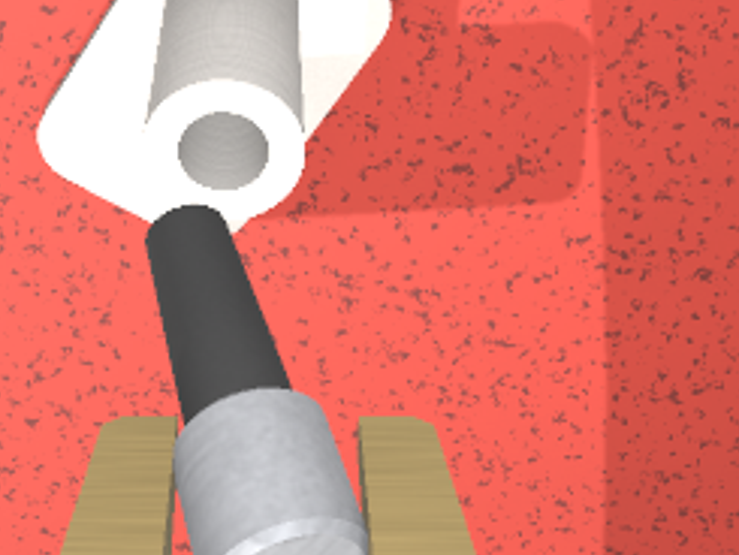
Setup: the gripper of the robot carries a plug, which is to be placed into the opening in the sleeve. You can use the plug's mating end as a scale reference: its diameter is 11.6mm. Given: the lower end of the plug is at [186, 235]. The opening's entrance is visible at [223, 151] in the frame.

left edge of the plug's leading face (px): [145, 240]
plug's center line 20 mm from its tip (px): [226, 365]
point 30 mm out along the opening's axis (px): [215, 290]
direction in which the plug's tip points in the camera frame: [-0.26, -0.56, 0.79]
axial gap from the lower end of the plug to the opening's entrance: 22 mm
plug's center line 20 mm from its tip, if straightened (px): [175, 345]
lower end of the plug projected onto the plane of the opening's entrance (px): [195, 139]
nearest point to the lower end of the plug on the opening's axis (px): [217, 248]
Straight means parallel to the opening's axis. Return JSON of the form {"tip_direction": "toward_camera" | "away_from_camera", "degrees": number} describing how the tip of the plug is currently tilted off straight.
{"tip_direction": "toward_camera", "degrees": 9}
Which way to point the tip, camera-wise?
Away from the camera.
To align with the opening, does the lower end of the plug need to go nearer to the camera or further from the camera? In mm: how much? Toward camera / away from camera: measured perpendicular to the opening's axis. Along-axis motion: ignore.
2 mm further
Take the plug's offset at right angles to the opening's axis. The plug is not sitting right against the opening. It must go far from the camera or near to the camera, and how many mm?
Far from the camera, by 2 mm.
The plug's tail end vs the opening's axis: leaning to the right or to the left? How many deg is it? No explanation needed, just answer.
16° right
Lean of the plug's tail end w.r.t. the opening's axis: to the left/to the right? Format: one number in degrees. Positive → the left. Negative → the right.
-16
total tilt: 18°
